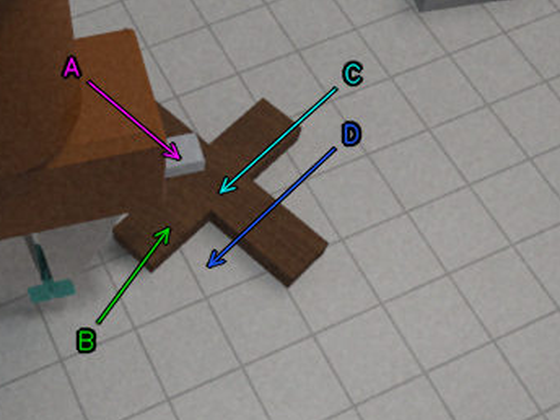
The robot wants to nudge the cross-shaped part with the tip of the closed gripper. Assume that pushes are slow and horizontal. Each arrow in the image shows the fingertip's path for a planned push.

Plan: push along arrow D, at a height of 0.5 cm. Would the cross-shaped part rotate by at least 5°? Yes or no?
Yes
